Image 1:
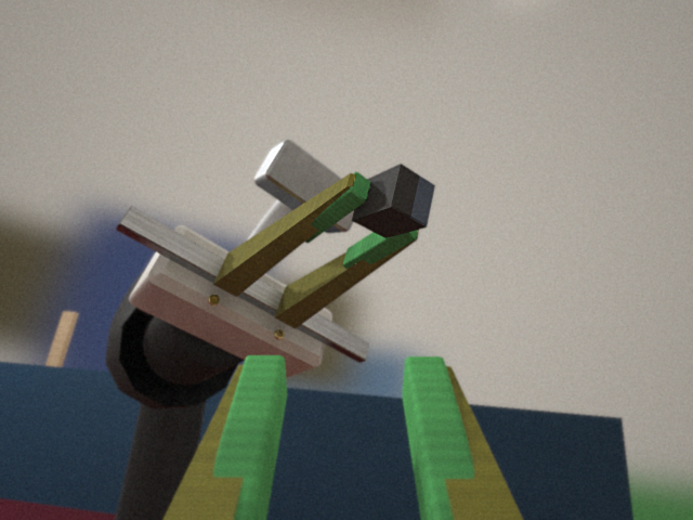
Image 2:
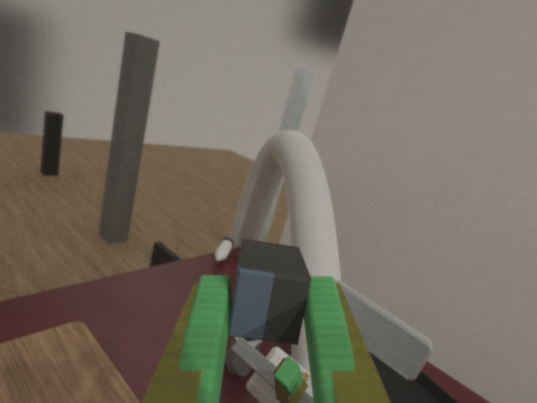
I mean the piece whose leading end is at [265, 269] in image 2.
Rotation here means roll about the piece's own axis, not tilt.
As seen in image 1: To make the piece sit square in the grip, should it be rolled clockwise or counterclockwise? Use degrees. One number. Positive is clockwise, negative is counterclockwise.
9.4
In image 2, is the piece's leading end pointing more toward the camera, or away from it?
Away
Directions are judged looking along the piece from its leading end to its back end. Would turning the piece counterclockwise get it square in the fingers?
No
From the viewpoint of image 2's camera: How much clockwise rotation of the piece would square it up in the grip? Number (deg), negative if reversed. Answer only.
-9.4
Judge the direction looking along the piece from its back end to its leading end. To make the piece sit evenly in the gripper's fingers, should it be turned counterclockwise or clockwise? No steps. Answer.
Counterclockwise
